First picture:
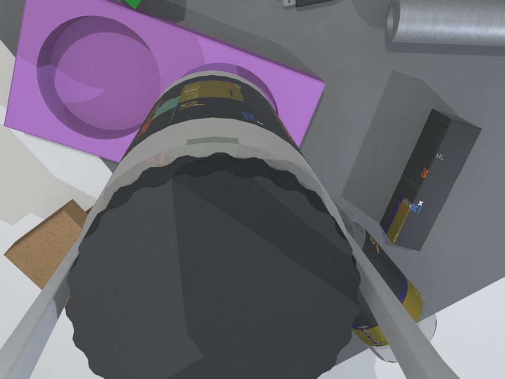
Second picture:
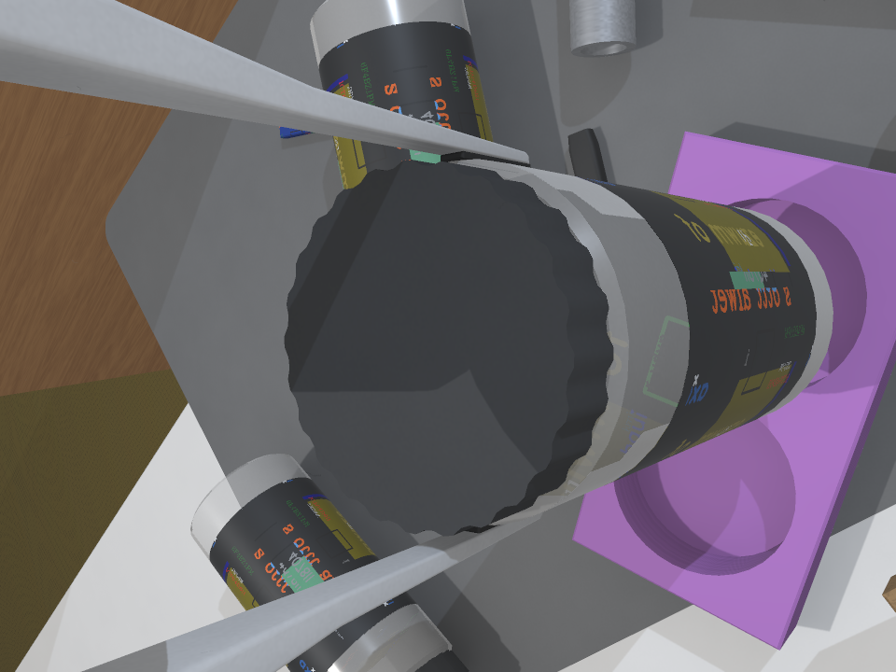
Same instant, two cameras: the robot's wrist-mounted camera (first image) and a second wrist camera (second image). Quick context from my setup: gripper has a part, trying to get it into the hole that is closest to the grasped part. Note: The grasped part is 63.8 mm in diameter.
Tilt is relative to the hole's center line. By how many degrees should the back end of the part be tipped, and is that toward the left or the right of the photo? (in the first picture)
3°, toward the left.

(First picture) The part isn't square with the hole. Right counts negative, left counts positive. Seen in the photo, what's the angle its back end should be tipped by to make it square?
3°

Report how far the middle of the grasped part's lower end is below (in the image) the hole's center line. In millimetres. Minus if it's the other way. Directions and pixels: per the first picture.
-1.4

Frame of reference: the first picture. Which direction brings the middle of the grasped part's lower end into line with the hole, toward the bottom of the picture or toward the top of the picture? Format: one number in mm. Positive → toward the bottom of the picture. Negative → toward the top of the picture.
+1.4

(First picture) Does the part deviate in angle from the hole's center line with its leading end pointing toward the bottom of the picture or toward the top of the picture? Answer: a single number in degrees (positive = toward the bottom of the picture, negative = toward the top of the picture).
+1

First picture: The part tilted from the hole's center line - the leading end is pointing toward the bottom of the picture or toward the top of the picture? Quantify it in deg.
1 deg down
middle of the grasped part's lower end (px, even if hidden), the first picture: [213, 136]
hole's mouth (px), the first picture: [220, 122]
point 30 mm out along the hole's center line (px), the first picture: [219, 137]
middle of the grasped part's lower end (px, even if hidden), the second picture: [719, 315]
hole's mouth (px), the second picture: [757, 298]
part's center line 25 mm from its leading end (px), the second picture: [687, 319]
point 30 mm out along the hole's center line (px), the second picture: [727, 305]
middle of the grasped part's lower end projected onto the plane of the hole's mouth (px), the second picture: [753, 306]
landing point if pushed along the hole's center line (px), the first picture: [216, 120]
